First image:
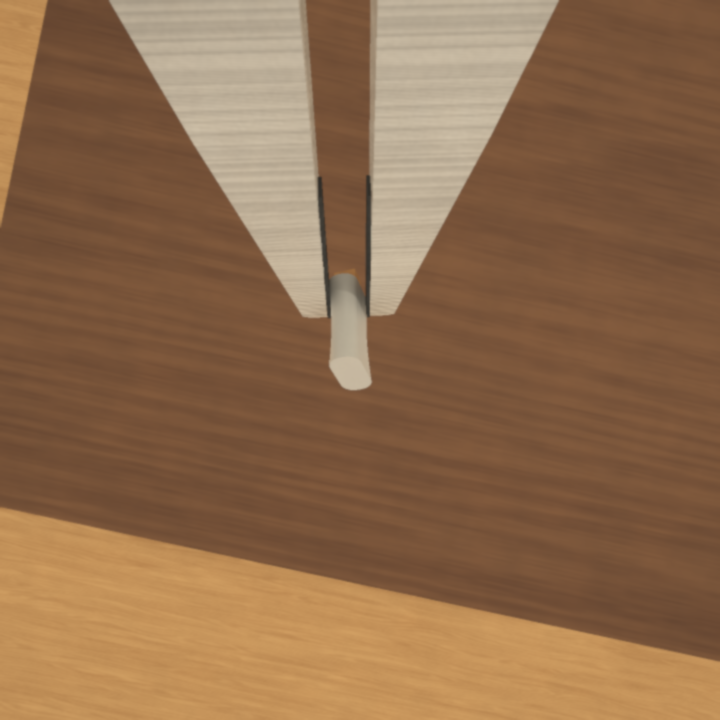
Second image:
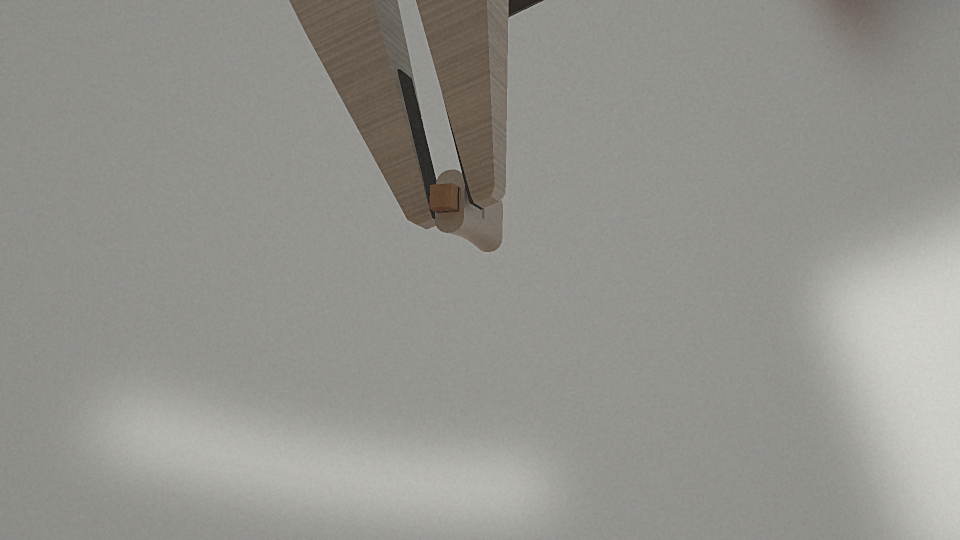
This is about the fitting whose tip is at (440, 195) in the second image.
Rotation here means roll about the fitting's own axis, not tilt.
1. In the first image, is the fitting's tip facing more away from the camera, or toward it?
Away

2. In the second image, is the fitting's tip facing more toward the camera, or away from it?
Toward

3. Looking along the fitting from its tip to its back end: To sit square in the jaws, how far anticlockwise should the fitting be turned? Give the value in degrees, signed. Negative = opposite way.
16.0
